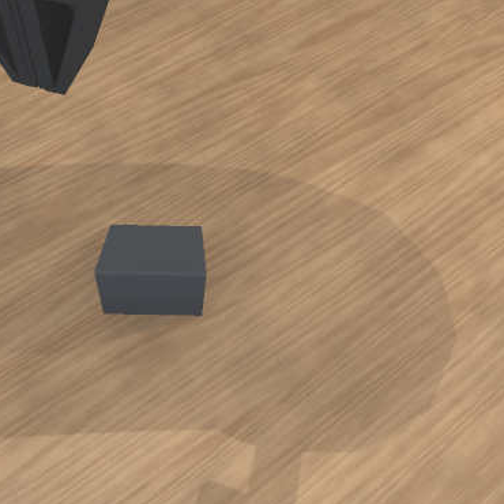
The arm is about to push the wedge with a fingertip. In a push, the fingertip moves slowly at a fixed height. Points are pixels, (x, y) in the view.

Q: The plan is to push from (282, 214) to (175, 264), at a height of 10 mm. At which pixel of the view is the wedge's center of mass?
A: (153, 268)

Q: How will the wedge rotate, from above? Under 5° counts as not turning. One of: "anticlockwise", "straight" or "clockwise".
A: straight
